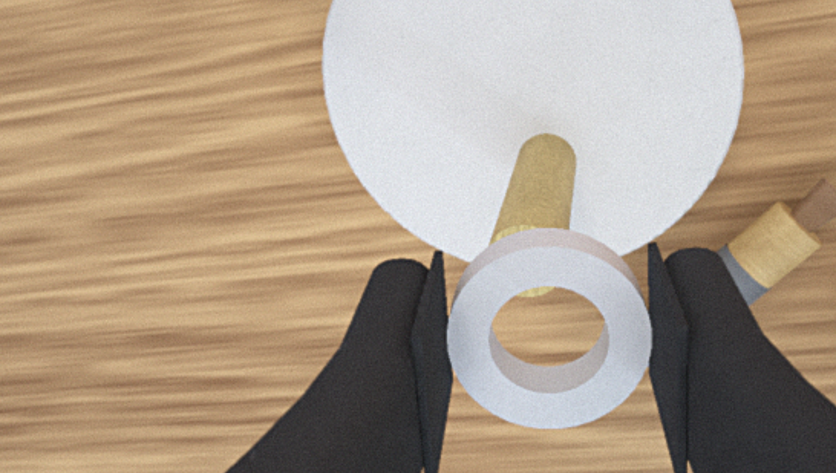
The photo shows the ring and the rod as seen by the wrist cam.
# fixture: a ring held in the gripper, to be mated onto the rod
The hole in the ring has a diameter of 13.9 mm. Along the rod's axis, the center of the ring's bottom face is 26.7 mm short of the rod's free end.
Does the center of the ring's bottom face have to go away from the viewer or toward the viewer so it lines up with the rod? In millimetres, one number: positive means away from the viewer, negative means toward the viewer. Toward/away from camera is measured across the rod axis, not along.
7.7
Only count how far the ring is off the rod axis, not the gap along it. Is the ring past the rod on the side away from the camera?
No
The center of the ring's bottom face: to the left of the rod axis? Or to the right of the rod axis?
Right
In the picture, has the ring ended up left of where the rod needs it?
No
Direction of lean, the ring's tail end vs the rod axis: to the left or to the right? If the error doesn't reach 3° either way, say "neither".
Right
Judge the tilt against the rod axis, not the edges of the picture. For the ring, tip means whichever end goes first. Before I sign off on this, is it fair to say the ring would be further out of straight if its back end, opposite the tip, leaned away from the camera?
No
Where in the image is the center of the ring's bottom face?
[547, 316]
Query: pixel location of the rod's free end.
[525, 261]
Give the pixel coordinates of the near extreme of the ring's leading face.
[563, 228]
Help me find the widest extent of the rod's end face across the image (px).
80
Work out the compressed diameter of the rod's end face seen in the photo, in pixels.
71
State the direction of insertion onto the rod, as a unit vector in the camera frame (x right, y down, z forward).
[0.13, -0.30, 0.95]
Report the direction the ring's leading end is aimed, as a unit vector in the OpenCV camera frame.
[0.03, -0.26, 0.96]
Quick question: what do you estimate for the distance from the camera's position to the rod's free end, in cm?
12.4 cm
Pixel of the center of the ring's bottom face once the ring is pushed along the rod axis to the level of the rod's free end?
[560, 223]
